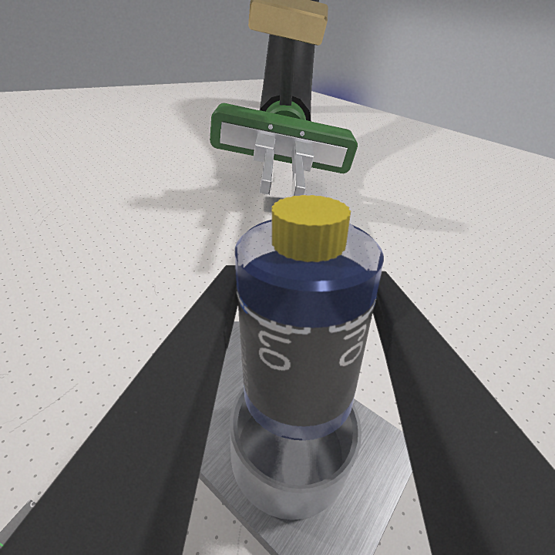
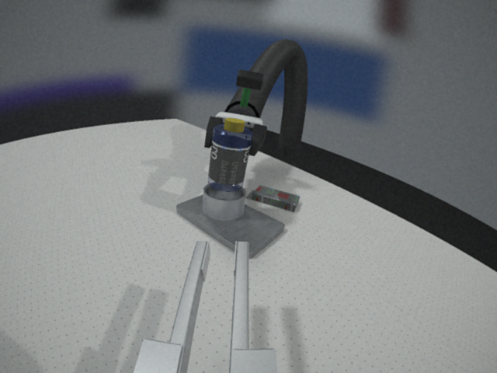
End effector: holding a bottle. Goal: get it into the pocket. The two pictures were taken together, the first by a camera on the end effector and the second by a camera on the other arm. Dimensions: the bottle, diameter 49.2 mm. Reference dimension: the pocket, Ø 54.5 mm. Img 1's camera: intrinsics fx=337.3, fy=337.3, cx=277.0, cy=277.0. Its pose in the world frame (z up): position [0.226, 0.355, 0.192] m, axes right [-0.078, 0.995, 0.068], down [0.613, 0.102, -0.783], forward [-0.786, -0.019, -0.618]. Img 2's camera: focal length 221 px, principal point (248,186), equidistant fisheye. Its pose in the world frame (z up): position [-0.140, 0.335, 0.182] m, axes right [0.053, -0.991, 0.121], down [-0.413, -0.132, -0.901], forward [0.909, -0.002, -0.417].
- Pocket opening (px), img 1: (295,419)
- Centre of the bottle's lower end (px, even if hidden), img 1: (298,391)
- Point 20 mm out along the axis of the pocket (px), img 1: (300,395)
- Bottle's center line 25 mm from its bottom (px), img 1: (300,353)
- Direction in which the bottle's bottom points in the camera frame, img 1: [-0.01, 0.83, 0.55]
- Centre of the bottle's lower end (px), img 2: (225,183)
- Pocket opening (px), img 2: (224,190)
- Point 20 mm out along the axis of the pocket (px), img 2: (225,177)
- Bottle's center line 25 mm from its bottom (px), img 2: (227,166)
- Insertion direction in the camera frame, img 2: [-0.12, 0.90, 0.42]
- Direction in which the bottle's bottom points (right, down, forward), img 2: [-0.18, 0.86, 0.48]
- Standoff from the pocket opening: 1.40 cm
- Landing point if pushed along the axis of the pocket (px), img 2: (224,192)
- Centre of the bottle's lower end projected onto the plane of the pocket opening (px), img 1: (295,408)

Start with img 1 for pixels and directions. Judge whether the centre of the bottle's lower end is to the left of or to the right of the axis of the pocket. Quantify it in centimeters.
0.12 cm left

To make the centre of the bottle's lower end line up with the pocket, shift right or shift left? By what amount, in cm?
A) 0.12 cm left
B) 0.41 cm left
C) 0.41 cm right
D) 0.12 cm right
D

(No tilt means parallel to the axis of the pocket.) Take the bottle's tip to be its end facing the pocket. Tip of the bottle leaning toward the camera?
Yes

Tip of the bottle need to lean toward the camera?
No

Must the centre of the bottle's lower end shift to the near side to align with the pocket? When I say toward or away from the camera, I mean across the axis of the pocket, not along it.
Yes

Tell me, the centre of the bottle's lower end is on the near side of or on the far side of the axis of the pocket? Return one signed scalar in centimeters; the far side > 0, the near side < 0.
0.58

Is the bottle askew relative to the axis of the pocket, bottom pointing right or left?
Right
